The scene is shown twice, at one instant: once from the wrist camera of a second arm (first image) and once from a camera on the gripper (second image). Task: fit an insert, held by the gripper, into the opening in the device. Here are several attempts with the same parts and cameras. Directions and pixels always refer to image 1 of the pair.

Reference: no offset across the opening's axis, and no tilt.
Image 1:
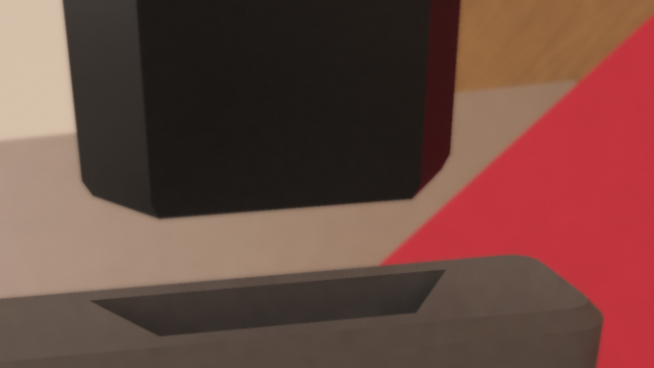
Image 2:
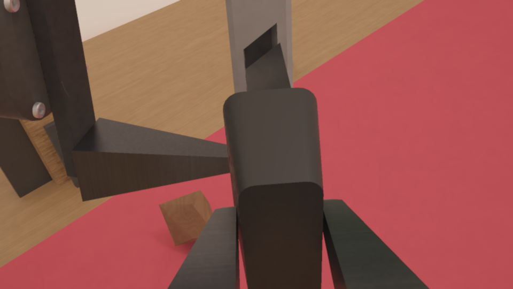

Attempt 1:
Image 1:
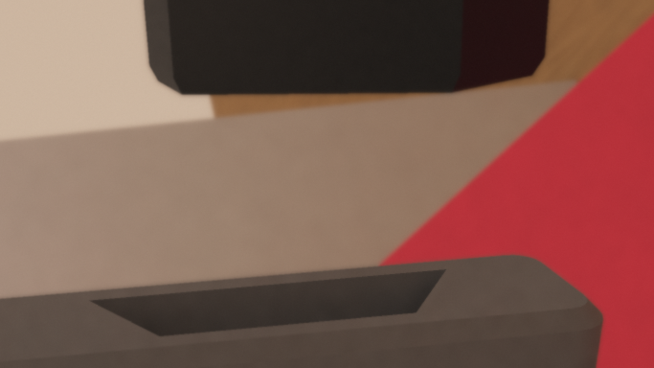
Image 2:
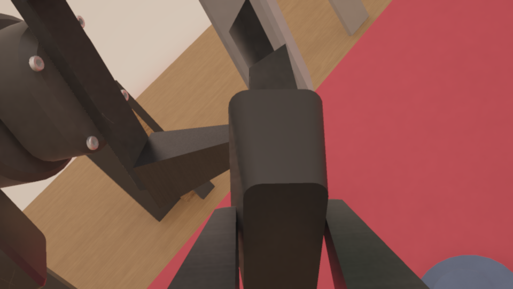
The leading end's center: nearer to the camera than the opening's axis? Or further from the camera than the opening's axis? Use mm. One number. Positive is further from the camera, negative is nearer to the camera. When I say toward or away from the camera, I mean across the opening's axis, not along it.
-0.6
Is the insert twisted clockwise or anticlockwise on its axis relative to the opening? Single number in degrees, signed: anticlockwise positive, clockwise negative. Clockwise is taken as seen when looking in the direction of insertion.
-26.4
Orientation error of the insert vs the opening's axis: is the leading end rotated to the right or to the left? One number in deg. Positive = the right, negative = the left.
1.5
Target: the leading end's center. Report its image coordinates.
(320, 86)
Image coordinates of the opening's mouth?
(280, 303)
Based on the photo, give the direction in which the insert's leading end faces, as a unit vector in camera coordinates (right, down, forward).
[0.06, 0.94, 0.34]
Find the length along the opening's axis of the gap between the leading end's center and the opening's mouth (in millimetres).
21.8 mm
